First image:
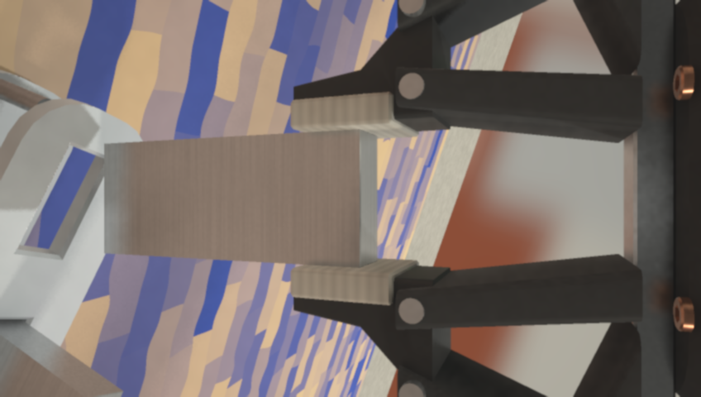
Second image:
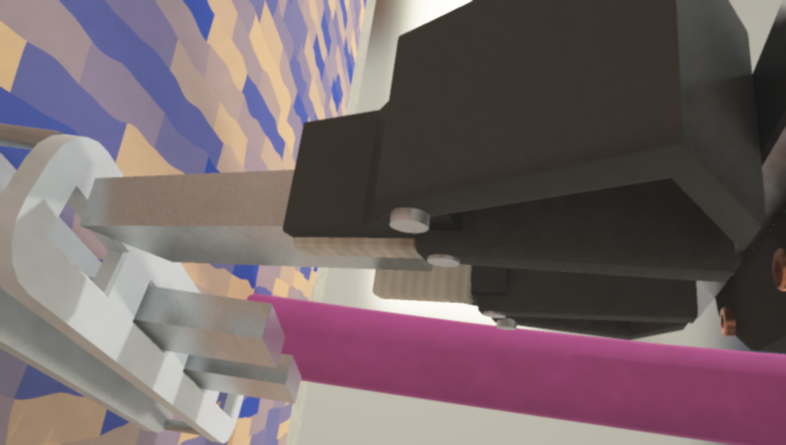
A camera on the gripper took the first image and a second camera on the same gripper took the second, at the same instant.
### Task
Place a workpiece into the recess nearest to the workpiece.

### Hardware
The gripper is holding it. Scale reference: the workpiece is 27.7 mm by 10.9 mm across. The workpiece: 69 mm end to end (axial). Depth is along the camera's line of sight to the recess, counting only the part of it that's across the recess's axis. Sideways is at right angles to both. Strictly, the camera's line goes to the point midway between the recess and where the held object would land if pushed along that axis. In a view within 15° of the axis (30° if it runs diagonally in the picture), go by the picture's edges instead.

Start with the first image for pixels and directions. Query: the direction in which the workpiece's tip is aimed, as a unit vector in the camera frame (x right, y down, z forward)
[-0.93, 0.00, 0.37]
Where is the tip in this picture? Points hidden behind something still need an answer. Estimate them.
(121, 198)
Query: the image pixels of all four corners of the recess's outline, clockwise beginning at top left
(72, 146), (108, 160), (61, 256), (19, 250)
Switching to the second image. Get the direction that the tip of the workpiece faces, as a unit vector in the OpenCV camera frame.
[-0.93, 0.00, 0.37]
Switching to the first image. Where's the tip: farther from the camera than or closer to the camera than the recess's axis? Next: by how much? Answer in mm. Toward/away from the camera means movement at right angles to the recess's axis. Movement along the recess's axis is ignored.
farther, 3.0 mm
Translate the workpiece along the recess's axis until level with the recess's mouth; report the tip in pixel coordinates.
(90, 183)
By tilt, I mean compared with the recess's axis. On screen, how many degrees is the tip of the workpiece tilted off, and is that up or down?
18.8°, down
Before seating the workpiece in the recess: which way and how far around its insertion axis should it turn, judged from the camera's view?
clockwise 13.9°
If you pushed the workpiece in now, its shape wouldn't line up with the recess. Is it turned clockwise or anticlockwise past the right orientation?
It's turned anticlockwise past it.
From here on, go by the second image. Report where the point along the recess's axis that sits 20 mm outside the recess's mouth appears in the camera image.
(172, 257)
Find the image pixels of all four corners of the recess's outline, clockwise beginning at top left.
(76, 191), (126, 253), (107, 293), (50, 236)
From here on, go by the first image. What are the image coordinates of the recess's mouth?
(66, 203)
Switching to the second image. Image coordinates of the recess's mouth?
(93, 246)
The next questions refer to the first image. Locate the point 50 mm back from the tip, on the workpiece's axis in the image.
(288, 198)
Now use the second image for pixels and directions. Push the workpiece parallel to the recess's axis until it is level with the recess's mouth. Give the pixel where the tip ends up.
(87, 216)
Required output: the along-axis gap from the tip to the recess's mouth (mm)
12.0 mm
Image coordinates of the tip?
(136, 223)
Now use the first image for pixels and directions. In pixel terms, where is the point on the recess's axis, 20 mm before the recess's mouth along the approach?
(118, 230)
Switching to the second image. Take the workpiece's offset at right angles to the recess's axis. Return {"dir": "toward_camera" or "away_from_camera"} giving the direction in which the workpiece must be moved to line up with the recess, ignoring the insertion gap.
{"dir": "away_from_camera"}
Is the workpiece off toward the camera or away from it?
toward
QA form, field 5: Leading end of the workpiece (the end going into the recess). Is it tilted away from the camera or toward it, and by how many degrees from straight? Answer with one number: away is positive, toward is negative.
19.3°
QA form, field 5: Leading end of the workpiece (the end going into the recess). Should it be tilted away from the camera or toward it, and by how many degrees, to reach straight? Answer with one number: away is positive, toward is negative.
-19.3°
